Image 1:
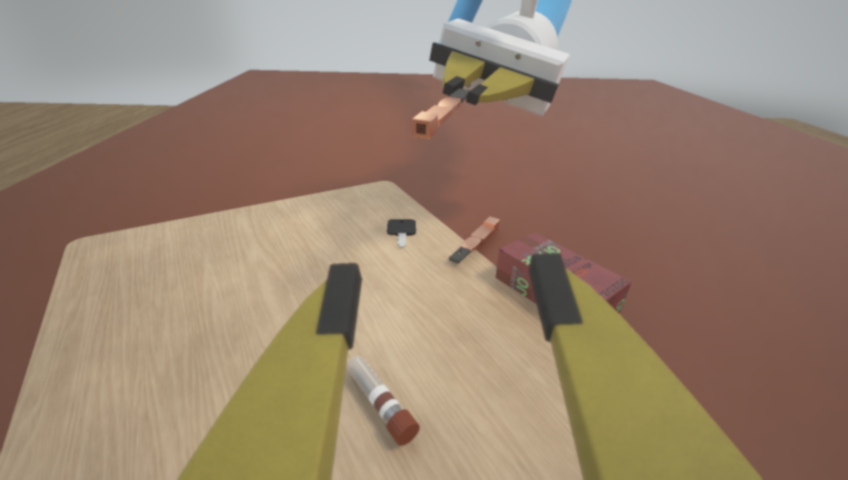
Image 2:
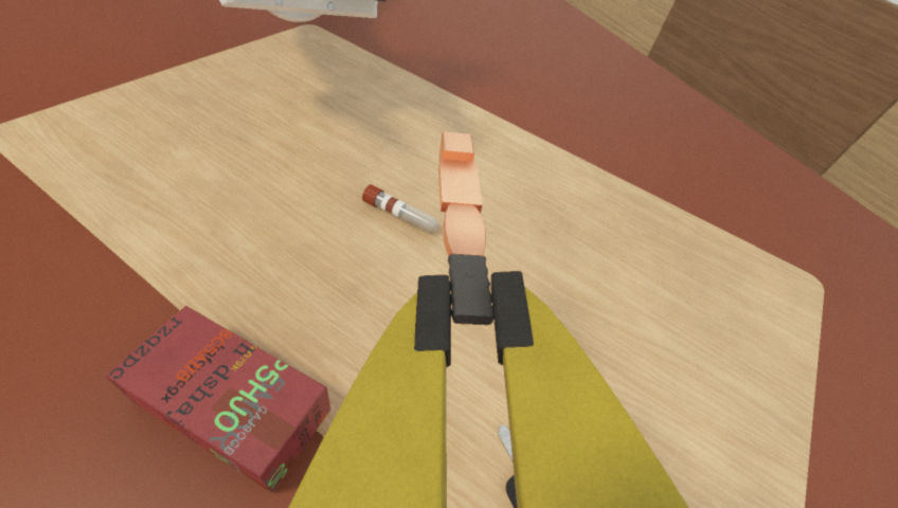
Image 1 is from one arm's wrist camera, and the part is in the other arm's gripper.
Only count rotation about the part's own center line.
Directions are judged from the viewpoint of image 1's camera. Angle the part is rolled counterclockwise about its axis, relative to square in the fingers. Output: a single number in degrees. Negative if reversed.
+12

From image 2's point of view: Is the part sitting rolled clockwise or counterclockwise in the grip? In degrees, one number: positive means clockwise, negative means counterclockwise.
+12

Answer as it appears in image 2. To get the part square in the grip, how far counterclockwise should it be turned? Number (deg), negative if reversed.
+12

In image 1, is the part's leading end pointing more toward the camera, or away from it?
Toward
